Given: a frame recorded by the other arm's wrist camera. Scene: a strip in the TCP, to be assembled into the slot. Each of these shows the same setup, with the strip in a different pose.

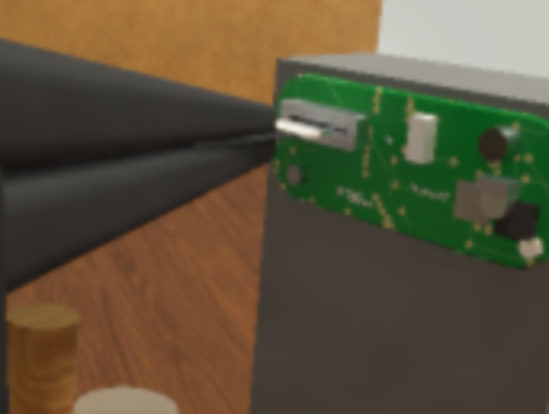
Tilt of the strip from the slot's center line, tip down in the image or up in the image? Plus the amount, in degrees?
0°
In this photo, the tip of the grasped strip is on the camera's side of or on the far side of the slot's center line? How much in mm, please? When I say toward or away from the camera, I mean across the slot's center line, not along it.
0.0 mm
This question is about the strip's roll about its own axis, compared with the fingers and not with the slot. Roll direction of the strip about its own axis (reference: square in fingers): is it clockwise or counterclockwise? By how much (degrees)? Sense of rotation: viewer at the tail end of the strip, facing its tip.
0°
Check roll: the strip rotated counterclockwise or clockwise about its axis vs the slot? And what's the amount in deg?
0°
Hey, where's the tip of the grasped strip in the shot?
(305, 125)
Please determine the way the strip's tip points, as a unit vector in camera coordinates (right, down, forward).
[0.83, -0.16, 0.53]

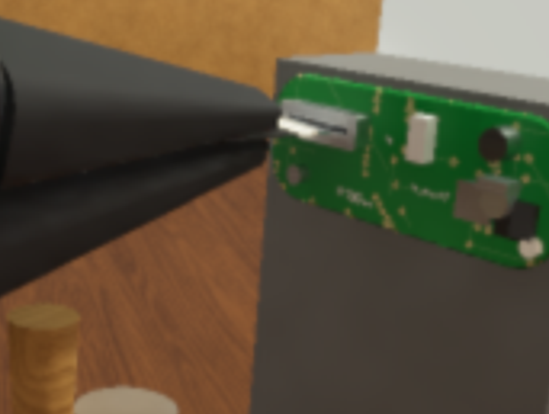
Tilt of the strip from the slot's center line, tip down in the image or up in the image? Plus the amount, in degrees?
1° down
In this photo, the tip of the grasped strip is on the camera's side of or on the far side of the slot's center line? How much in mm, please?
2.4 mm to the far side
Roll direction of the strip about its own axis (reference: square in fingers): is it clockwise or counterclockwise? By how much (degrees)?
18° counterclockwise
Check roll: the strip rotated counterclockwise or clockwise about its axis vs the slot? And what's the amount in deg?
3° clockwise
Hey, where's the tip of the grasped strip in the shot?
(303, 123)
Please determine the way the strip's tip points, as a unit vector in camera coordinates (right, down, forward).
[0.85, -0.14, 0.52]

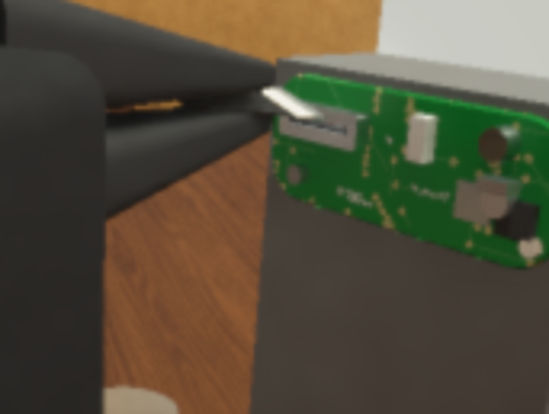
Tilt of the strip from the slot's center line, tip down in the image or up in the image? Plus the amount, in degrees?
8° down
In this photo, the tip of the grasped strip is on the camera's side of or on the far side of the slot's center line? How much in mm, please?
1.7 mm to the camera's side
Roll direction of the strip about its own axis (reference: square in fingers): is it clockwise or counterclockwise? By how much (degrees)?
13° clockwise
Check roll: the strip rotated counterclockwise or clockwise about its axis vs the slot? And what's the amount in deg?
13° clockwise
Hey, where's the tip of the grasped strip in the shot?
(302, 104)
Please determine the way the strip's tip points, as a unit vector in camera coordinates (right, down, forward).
[0.86, -0.01, 0.51]

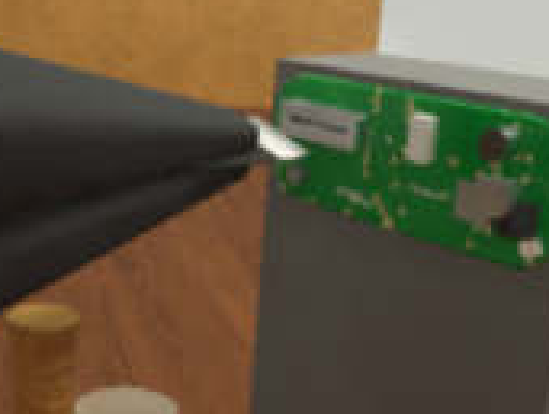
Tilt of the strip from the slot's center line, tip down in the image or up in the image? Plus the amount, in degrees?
1° up
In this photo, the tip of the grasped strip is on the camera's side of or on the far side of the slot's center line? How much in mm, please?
2.6 mm to the camera's side
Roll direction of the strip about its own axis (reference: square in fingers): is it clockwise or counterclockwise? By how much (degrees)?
0°
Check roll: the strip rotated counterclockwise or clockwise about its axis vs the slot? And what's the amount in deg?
18° clockwise
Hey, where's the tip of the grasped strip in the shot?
(282, 136)
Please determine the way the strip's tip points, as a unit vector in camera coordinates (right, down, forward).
[0.79, -0.18, 0.59]

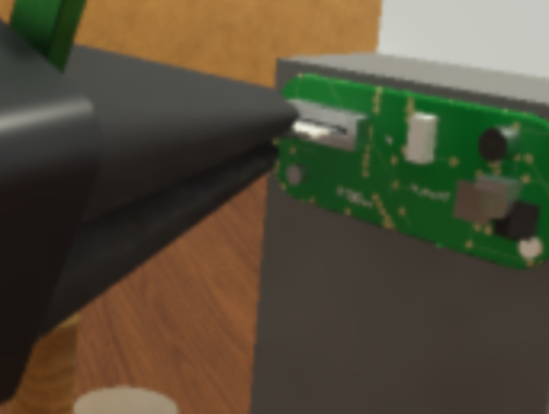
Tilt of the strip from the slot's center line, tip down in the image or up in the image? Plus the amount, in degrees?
0°
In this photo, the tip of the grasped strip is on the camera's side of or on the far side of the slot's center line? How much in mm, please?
0.3 mm to the far side
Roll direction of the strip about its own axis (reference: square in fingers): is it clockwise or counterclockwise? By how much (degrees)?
27° counterclockwise
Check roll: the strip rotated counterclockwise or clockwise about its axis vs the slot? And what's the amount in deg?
0°
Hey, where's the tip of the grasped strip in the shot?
(312, 124)
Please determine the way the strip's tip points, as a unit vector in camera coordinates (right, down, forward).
[0.83, -0.16, 0.53]

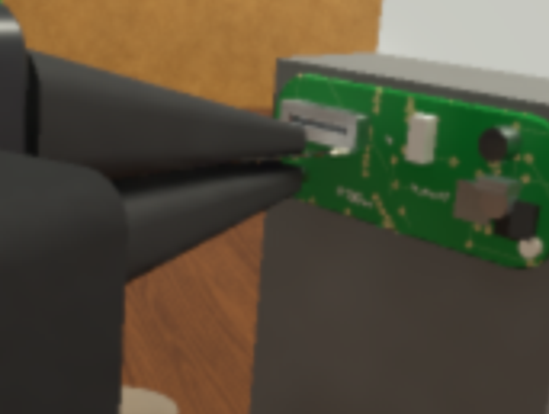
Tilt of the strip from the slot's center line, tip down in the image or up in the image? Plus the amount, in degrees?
1° down
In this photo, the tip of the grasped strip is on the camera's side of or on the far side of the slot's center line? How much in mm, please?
4.4 mm to the camera's side
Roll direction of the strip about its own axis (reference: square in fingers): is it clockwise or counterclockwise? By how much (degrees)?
15° counterclockwise
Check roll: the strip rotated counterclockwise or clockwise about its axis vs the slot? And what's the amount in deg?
15° counterclockwise
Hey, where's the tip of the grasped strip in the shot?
(329, 152)
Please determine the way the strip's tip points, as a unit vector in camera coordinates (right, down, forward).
[0.81, -0.14, 0.57]

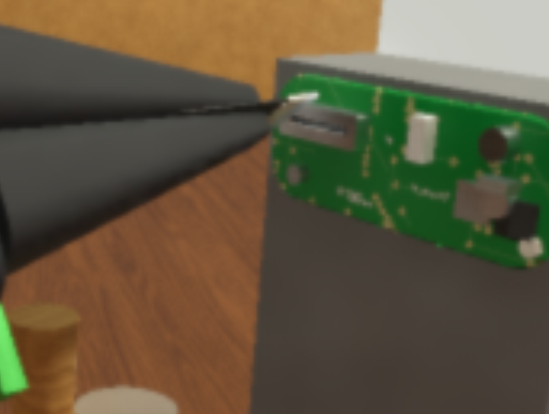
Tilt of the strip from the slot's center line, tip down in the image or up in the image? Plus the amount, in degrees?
2° up
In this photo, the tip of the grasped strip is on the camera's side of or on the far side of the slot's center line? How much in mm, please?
4.0 mm to the far side
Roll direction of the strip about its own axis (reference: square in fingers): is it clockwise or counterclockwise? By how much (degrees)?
0°
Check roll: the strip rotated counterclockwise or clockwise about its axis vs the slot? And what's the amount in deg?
35° counterclockwise
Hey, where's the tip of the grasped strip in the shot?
(294, 112)
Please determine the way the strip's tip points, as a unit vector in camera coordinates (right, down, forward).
[0.83, -0.19, 0.53]

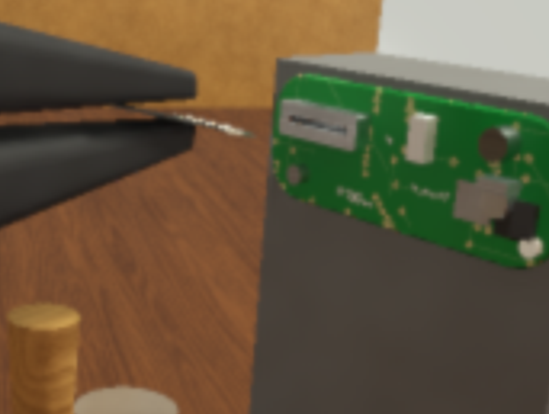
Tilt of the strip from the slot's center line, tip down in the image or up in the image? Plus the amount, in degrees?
13° down
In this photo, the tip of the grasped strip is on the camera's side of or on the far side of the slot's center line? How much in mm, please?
1.5 mm to the far side
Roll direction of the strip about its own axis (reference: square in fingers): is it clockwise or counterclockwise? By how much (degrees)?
0°
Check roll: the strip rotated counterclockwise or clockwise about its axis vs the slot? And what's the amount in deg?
0°
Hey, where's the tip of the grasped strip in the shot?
(228, 129)
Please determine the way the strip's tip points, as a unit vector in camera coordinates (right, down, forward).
[0.80, 0.07, 0.59]
